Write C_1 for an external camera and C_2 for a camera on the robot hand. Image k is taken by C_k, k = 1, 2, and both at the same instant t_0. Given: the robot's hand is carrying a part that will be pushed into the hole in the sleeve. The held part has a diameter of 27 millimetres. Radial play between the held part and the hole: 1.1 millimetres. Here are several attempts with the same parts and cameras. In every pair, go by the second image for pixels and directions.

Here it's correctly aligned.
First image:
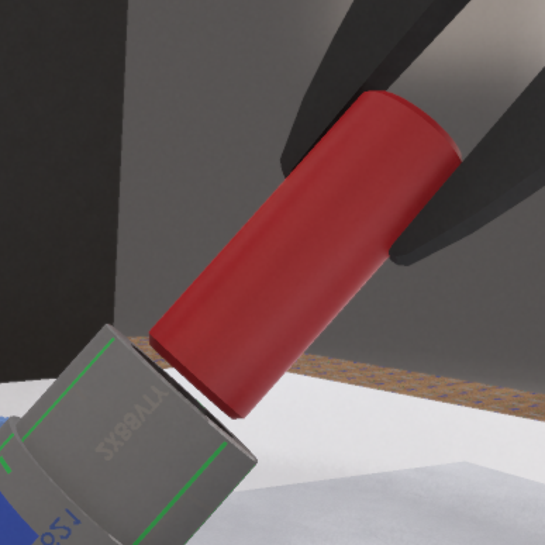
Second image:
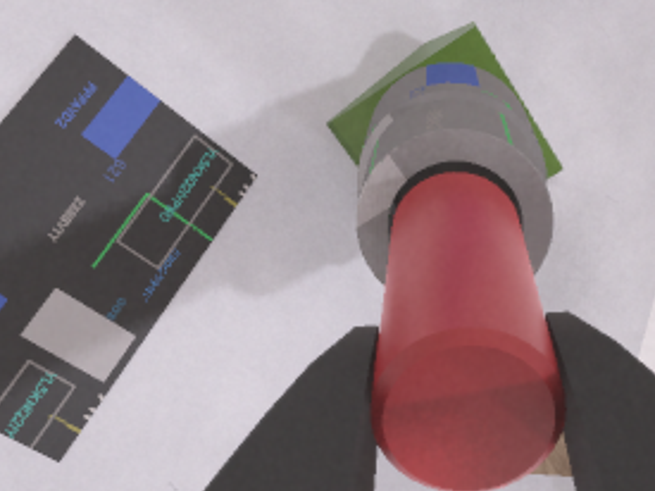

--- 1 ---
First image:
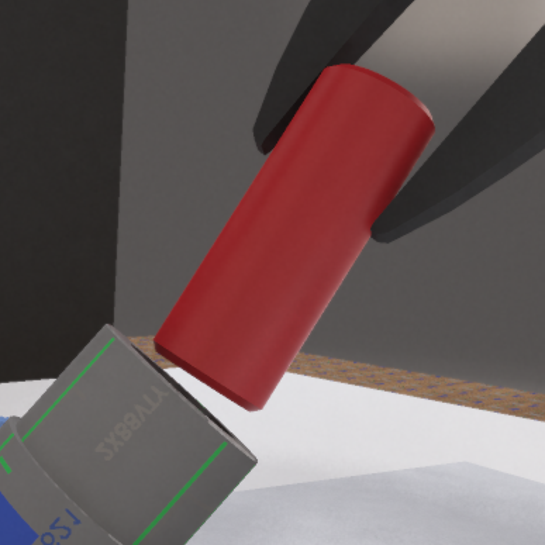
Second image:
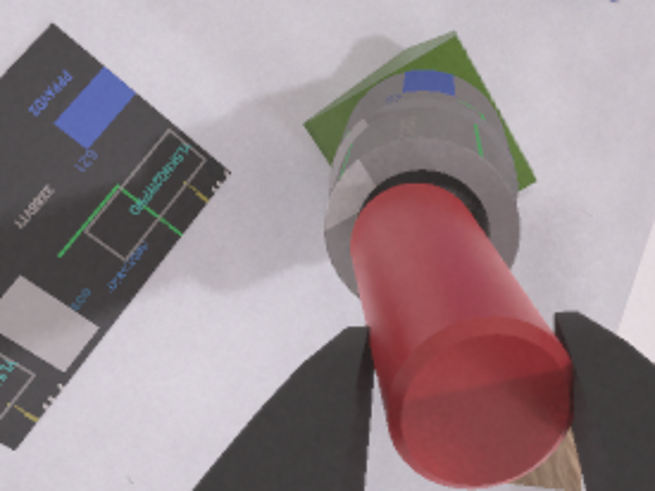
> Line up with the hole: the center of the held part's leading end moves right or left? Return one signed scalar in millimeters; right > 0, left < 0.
2
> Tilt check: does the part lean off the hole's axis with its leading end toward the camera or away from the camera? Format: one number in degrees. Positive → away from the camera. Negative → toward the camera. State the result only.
3
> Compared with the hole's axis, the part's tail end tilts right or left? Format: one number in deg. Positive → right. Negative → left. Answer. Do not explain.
9
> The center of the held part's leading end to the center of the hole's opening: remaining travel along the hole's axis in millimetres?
4 mm
